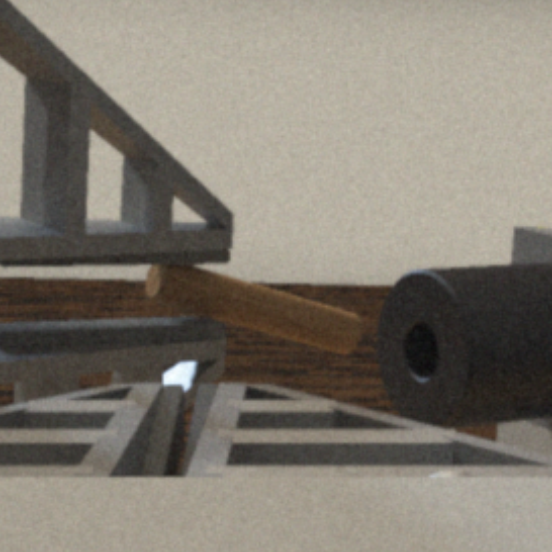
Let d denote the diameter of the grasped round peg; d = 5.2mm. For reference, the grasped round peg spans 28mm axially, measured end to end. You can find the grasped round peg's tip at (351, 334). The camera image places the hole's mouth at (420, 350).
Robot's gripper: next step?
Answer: Swing the grasped round peg's tail end 17° down in the image and 5° away from the camera, pivoting on its tip. Move the grasped round peg 2.7 mm down in the image and 2.9 mm toward the camera. Then slide it straight in.
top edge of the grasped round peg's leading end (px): (353, 318)
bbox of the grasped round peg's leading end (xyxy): [340, 318, 361, 351]
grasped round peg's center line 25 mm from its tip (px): (180, 285)
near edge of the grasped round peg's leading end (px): (361, 334)
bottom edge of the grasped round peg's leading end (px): (348, 351)
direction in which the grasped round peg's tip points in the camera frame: [0.80, 0.22, 0.56]
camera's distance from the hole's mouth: 18.3 cm
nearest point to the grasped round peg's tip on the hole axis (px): (365, 355)
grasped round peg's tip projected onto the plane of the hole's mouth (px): (405, 330)
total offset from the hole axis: 4.0 mm
